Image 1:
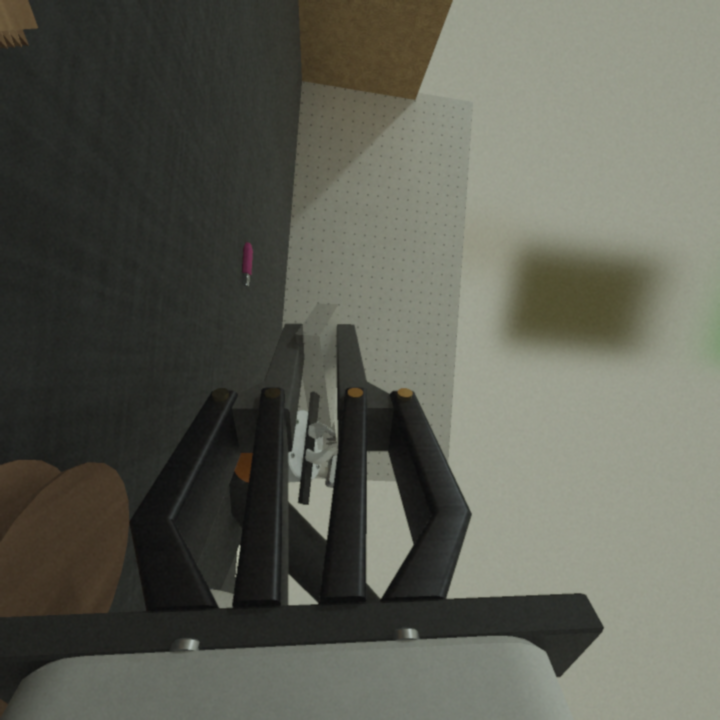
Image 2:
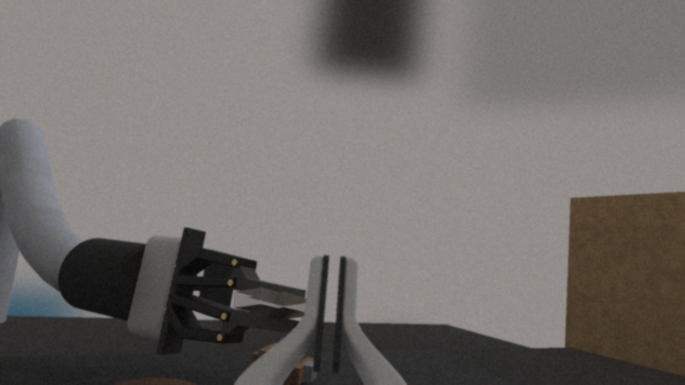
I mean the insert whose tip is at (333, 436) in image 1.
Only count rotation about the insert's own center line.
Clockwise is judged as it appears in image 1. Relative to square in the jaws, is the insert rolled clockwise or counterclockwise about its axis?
clockwise

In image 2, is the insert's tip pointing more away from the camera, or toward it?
toward

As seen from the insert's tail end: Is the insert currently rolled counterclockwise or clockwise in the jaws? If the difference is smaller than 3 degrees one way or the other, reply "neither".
clockwise

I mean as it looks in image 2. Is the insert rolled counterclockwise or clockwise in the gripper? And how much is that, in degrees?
counterclockwise, 15 degrees
